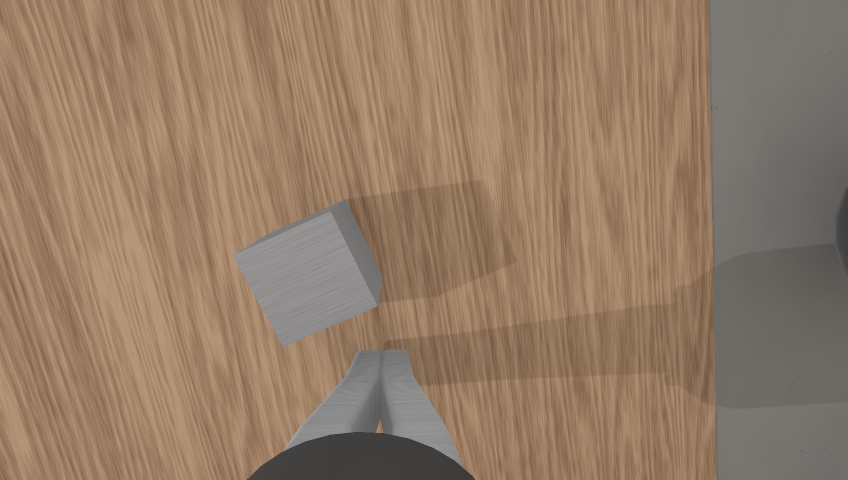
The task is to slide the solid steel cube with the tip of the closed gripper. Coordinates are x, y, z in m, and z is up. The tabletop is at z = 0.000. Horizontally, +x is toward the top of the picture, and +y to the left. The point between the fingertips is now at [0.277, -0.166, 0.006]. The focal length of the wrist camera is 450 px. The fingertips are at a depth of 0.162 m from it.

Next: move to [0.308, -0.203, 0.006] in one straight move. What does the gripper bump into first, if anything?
Nothing
